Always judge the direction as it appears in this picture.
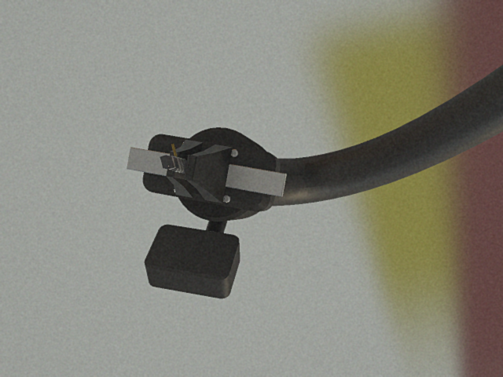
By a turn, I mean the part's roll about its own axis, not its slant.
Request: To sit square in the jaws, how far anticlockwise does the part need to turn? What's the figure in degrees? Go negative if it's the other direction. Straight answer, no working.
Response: -26
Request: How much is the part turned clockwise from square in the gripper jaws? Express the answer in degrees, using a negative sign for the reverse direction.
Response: -26
